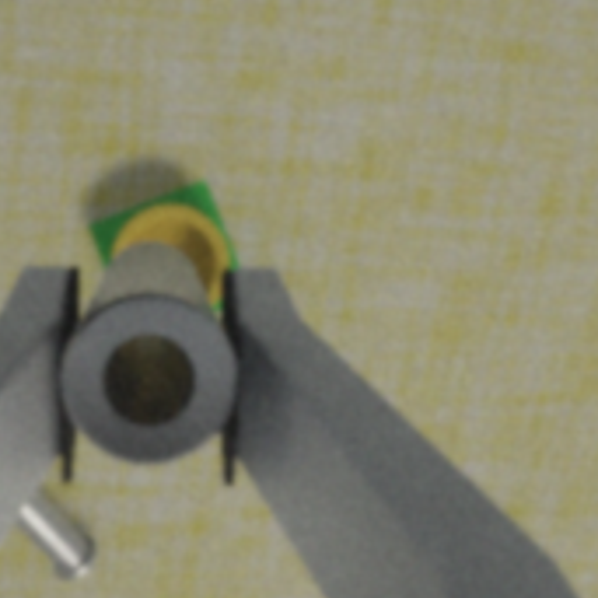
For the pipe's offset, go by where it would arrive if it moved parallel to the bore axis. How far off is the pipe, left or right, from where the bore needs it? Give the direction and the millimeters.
5.2 mm left

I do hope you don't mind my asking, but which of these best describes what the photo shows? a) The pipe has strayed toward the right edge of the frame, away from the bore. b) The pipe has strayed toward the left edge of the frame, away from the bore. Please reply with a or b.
b

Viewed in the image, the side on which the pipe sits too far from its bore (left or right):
Left
